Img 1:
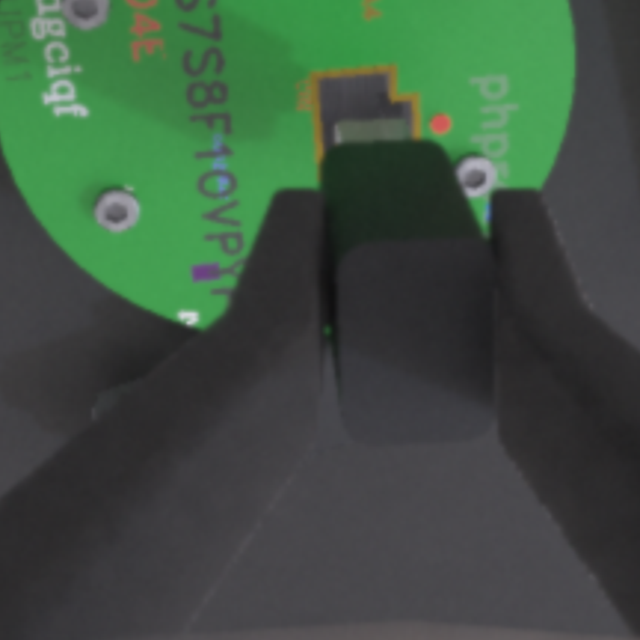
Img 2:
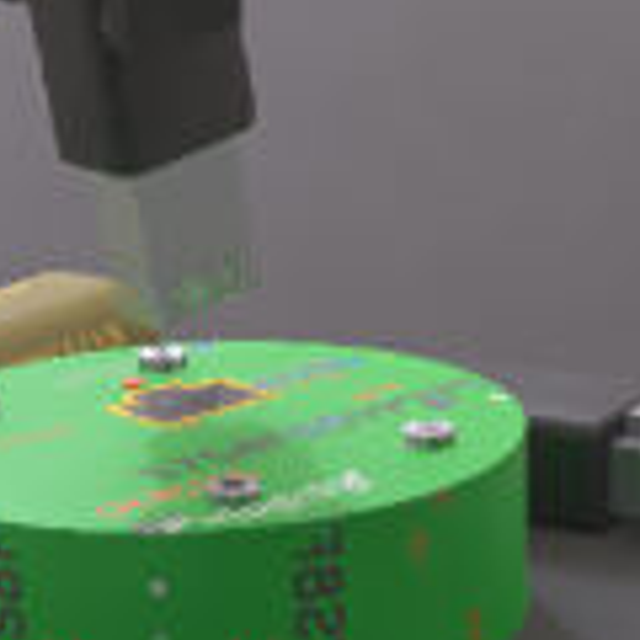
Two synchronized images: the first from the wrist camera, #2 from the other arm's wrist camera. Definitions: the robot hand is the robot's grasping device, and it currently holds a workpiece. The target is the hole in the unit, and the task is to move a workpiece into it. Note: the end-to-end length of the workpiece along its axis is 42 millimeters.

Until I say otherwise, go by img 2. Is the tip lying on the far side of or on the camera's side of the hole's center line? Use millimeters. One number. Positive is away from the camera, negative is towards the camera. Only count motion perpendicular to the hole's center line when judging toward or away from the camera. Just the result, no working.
0.9
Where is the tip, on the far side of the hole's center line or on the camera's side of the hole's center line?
far side
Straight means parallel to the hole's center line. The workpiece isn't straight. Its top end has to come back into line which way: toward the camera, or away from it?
away
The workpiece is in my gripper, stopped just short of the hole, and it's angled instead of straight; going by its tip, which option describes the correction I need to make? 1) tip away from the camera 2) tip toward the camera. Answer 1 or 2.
2
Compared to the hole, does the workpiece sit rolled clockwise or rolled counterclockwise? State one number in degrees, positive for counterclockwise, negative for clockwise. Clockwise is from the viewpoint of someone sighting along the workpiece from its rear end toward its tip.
-2
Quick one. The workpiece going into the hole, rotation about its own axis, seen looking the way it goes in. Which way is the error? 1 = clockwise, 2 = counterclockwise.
1
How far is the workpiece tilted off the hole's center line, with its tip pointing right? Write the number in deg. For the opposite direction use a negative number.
8
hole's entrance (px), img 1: x=356, y=130
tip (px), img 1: x=371, y=177
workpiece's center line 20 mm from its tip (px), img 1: x=390, y=244
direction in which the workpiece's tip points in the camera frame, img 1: [-0.06, -0.35, 0.93]
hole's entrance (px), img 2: x=192, y=402
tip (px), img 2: x=189, y=301
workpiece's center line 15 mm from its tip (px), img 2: x=159, y=142
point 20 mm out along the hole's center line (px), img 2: x=181, y=183
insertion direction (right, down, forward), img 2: [0.04, 0.90, 0.43]
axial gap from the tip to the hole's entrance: 9.1 mm
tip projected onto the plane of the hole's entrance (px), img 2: x=194, y=400
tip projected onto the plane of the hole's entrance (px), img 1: x=362, y=136
